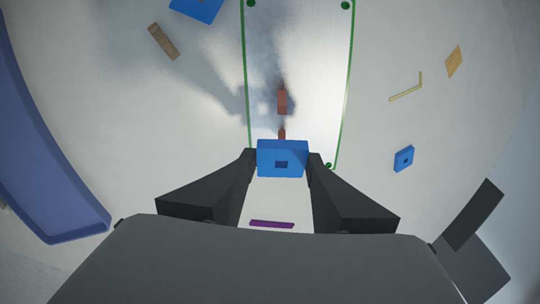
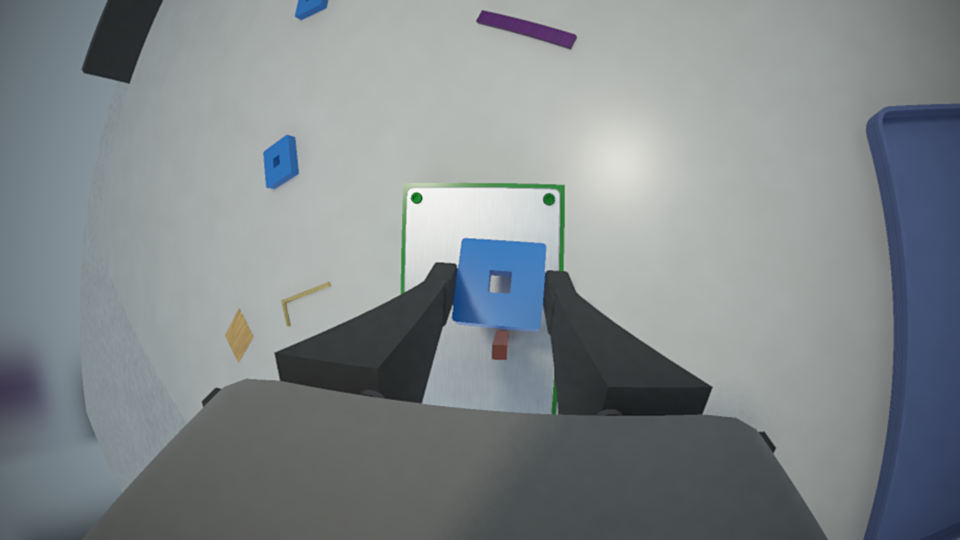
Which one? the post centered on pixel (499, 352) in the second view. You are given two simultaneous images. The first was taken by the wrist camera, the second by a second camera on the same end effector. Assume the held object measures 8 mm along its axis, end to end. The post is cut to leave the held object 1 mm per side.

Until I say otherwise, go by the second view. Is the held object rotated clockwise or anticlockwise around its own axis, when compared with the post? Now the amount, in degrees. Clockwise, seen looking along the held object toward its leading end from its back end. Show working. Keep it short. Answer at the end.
Across its leading end, its midline runs from (459, 283) to (543, 290)
Matched to the post, that would run from (459, 285) to (543, 287)
So it's rolled about 3° clockwise
=> Clockwise, 3 degrees
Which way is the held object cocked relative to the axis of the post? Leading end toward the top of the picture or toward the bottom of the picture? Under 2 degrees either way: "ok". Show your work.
Leading end at (501, 286)
10 mm back along its center line: (499, 280)
If it were straight, that would be at (499, 288)
The difference has a component of 8.3 px toward the top of the picture
At about 2.79 px/mm, that's 8.3 / 2.79 = 3.0 mm
Its back end leans asin(3.0 / 10) = 17° that way, so its leading end points toward the bottom of the picture
=> Down
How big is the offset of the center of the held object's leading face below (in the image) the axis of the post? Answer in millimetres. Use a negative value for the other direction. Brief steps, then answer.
Leading end at (501, 286), post at (499, 352)
Gap along the axis ≈ 9.7 mm
Pushed straight on, it lands at (502, 285)
Its miss has a component of 67.6 px toward the top of the picture
Scale that way ≈ 2.41 px/mm
Offset = 67.6 / 2.41 = 28.0 mm
=> -28.0
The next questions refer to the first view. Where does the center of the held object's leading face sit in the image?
(281, 154)
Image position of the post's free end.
(282, 110)
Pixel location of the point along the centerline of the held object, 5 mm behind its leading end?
(281, 160)
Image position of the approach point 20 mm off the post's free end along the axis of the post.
(282, 124)
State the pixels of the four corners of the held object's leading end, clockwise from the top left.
(256, 138), (308, 139), (301, 168), (257, 167)
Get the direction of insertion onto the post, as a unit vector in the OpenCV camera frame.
[0.05, -0.57, 0.82]
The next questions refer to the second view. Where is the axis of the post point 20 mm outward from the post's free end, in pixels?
(496, 365)
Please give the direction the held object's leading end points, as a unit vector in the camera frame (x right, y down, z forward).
[0.10, 0.27, 0.96]
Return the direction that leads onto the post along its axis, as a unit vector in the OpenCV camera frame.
[0.09, -0.03, 1.00]
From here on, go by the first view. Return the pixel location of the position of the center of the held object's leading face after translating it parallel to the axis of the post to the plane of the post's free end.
(281, 146)
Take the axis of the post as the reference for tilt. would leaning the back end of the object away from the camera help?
no
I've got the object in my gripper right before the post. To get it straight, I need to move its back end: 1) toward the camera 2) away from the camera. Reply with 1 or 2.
1
